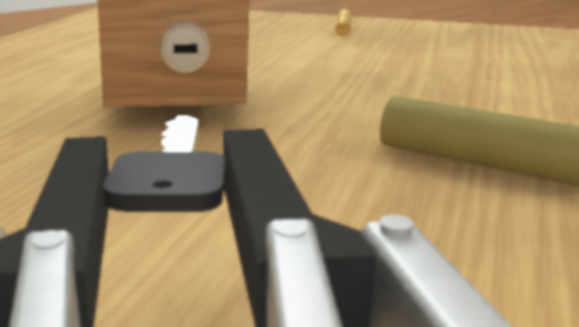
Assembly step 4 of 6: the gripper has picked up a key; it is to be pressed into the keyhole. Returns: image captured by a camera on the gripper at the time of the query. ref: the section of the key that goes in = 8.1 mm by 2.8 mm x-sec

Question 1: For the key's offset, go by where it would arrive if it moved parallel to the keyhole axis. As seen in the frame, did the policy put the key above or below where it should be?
Below
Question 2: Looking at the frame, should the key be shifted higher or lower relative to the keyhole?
Higher
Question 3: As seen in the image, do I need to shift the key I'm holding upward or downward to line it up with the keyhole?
upward
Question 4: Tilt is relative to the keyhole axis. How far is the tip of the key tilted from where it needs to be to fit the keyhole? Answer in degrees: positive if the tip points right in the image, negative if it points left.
+7°
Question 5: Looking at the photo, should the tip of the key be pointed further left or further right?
It should be pointed further left.
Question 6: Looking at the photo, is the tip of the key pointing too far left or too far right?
It's pointing too far right.
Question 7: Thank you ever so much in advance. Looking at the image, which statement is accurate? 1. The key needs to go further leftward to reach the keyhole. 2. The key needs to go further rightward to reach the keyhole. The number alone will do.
2
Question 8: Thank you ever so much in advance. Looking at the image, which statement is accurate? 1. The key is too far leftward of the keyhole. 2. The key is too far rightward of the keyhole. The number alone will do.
1
